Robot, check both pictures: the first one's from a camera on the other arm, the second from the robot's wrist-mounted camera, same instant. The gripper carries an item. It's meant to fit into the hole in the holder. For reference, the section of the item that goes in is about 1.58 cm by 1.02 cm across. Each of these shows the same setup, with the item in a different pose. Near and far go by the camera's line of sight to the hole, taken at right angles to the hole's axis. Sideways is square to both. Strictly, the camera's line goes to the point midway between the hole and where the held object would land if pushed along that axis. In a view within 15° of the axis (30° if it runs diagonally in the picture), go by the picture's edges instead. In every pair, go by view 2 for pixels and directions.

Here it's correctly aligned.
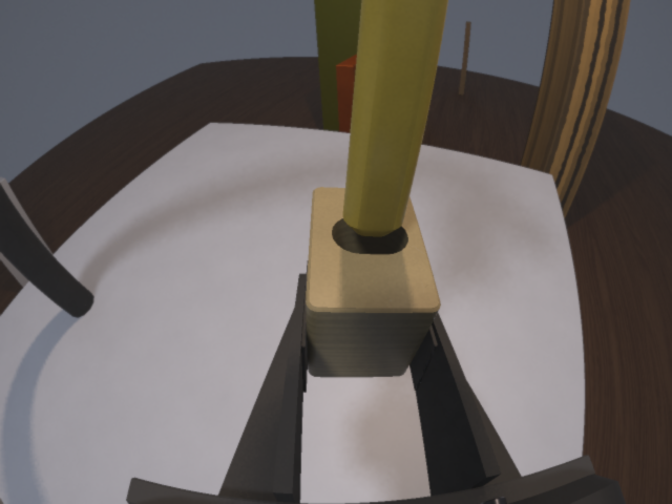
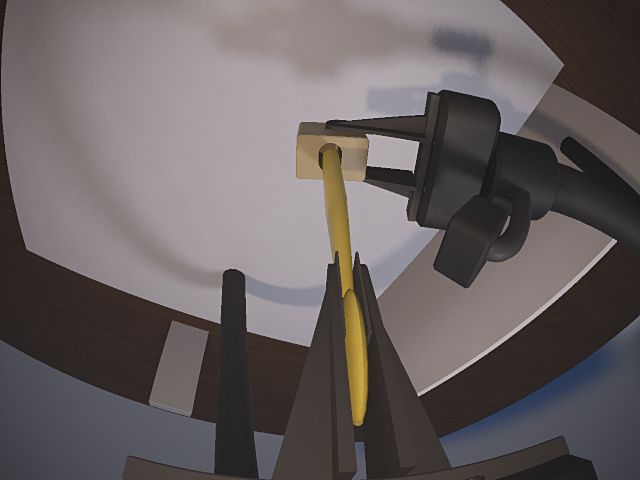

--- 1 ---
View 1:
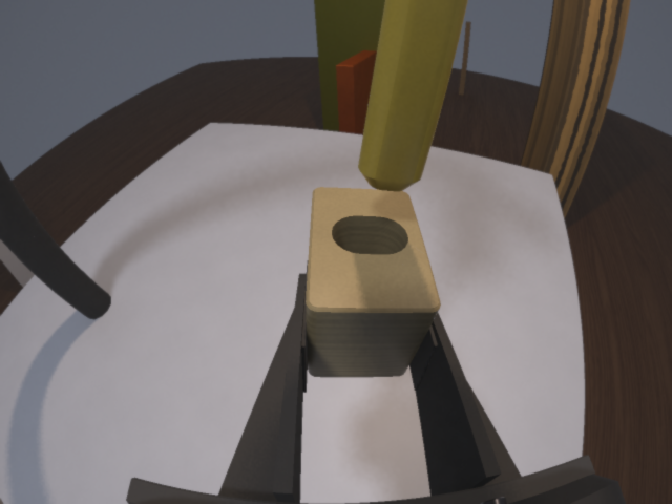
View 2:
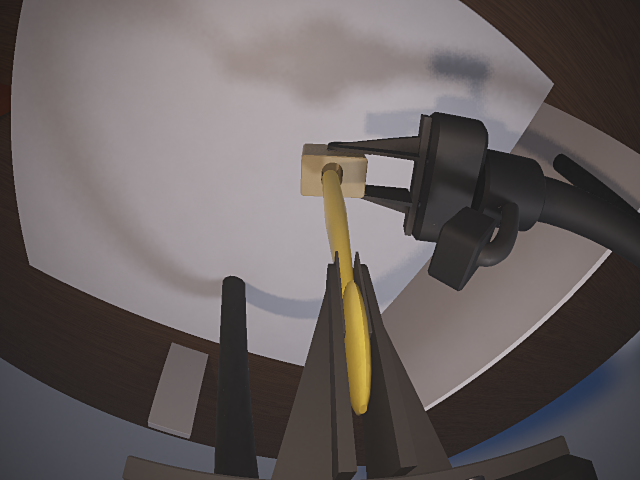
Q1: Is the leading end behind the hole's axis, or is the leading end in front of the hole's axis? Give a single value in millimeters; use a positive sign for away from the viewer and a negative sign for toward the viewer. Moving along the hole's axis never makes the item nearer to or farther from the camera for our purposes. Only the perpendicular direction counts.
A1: -3.0
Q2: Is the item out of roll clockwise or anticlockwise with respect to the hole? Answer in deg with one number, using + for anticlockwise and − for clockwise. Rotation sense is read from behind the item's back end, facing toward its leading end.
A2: 1
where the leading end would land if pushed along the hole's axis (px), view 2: (328, 172)
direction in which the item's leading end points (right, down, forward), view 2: [-0.02, -0.46, 0.89]

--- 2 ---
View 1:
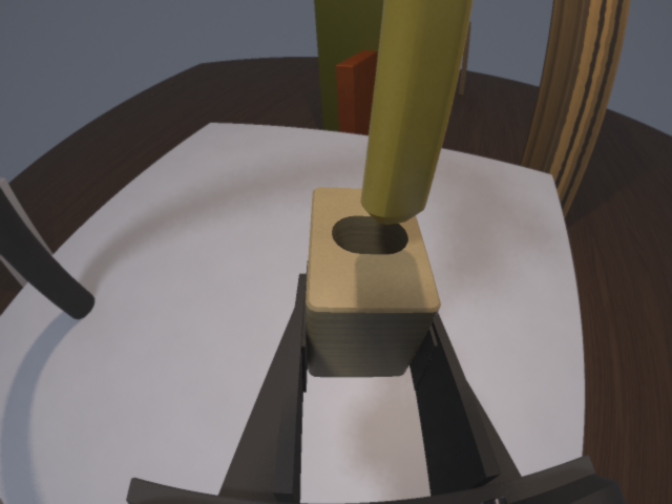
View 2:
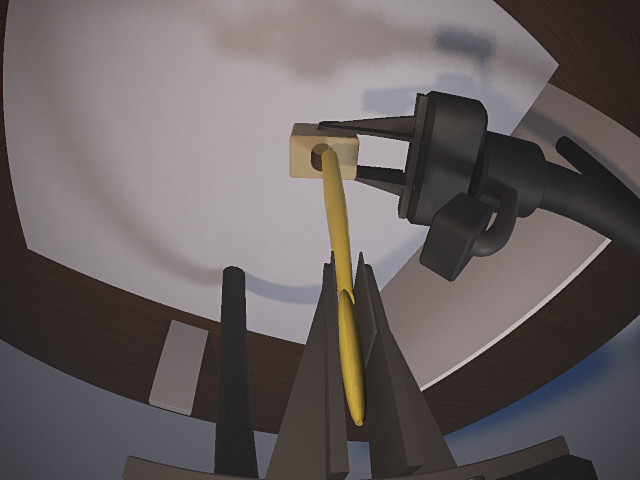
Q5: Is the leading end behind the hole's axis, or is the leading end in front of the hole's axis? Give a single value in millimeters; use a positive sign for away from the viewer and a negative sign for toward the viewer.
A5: -2.4
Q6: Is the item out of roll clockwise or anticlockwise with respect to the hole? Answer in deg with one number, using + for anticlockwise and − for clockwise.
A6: 15
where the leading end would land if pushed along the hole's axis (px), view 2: (329, 153)
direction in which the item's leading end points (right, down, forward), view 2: [-0.01, -0.58, 0.82]

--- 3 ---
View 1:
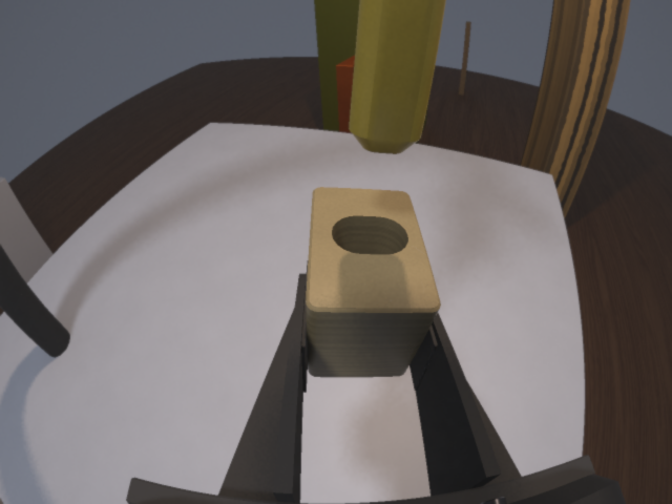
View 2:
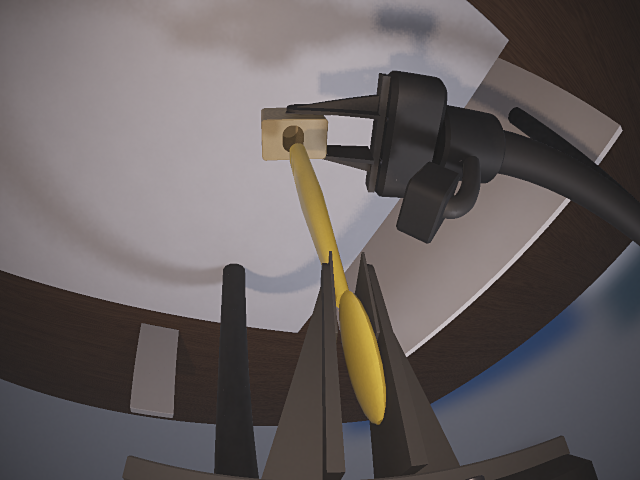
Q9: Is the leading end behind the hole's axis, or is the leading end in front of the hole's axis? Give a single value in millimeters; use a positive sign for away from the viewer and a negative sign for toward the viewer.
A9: 0.2
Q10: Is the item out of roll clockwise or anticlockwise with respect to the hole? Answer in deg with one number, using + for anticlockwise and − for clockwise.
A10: 0
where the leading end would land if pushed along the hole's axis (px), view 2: (292, 139)
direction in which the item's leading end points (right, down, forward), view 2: [-0.18, -0.60, 0.78]

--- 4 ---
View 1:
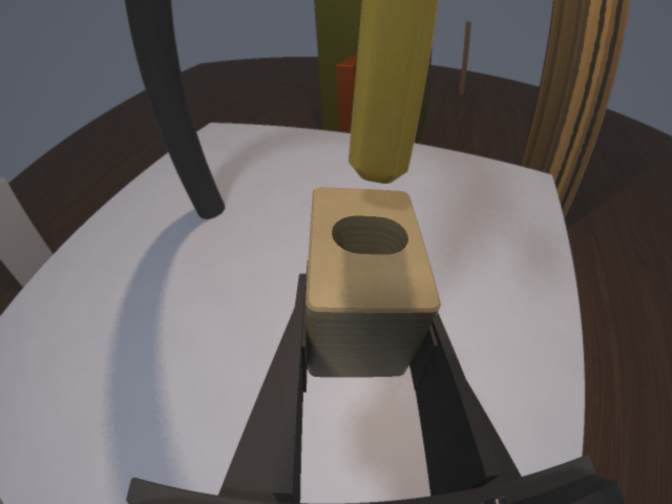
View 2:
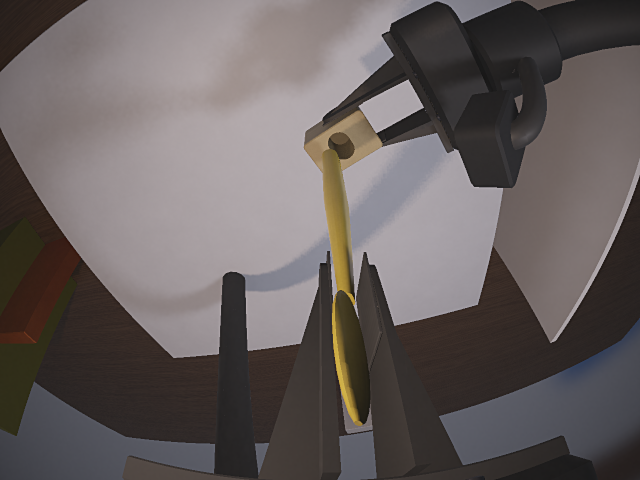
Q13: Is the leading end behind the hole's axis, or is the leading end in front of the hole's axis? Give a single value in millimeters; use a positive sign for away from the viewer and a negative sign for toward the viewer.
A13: 2.6
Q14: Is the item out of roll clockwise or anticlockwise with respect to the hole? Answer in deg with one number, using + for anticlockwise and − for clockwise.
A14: -14
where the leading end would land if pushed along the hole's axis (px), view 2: (330, 151)
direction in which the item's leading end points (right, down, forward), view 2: [-0.01, -0.58, 0.81]

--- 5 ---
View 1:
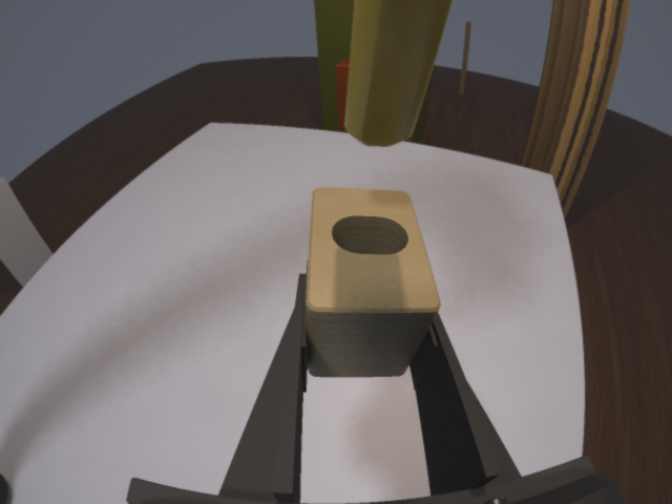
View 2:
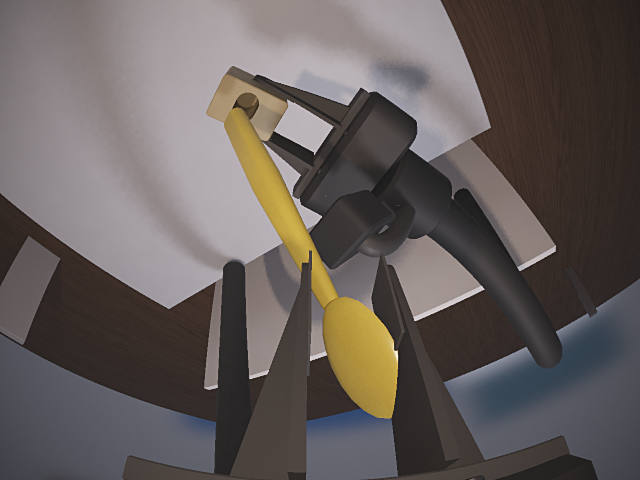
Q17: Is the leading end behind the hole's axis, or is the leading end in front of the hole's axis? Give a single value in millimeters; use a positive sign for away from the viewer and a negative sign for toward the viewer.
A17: -0.2
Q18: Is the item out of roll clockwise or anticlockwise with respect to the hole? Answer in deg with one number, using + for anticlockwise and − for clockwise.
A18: 2
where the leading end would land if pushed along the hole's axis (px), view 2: (236, 104)
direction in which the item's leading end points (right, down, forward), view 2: [-0.43, -0.74, 0.52]
